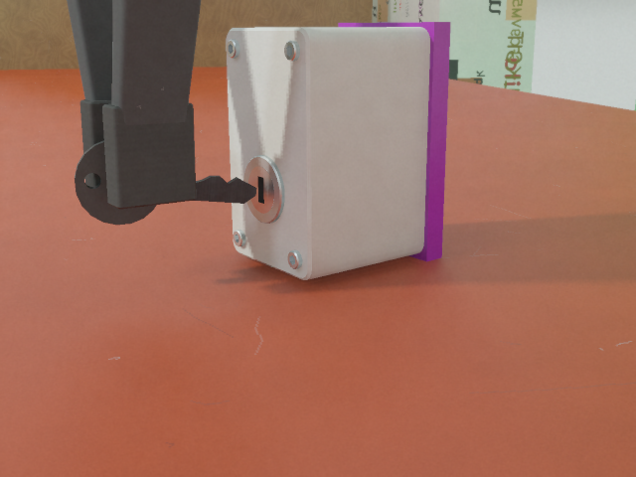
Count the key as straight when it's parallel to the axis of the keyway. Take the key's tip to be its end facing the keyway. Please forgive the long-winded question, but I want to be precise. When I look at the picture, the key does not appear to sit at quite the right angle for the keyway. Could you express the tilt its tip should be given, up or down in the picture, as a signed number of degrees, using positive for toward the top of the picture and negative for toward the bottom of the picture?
+12°
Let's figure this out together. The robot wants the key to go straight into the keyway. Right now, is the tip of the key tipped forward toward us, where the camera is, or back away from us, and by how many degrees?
Forward toward us, 17 degrees.
